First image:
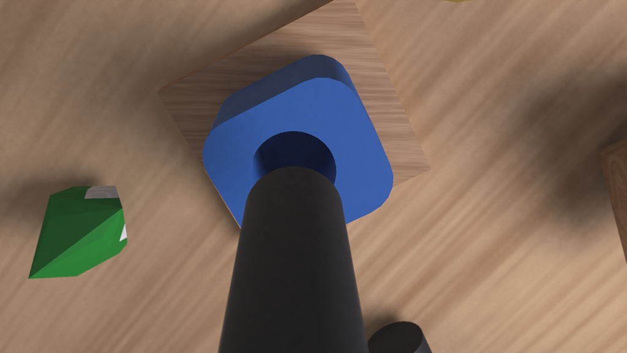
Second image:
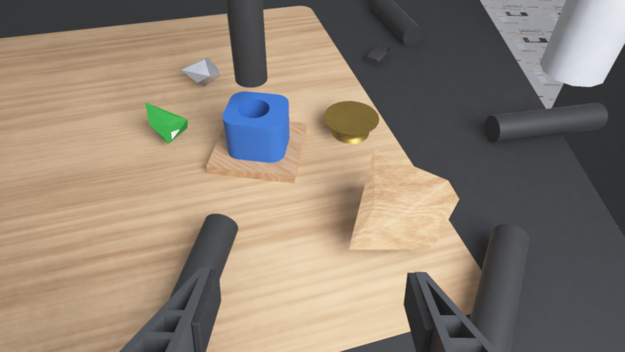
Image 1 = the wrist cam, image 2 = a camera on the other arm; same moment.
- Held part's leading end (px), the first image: (294, 212)
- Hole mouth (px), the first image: (293, 172)
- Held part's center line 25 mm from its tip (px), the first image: (293, 265)
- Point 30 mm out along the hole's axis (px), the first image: (293, 218)
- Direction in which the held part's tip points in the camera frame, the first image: [-0.03, -0.37, 0.93]
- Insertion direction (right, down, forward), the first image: [-0.03, -0.37, 0.93]
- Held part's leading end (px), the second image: (251, 78)
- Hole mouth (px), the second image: (253, 108)
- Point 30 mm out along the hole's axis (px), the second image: (250, 74)
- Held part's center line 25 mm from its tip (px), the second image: (248, 46)
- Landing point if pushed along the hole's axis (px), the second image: (254, 108)
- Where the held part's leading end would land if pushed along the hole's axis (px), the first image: (294, 172)
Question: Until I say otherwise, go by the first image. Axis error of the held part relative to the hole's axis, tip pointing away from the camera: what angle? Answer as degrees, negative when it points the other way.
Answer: 0
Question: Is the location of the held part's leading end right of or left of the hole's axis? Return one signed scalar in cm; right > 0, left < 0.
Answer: 0.02
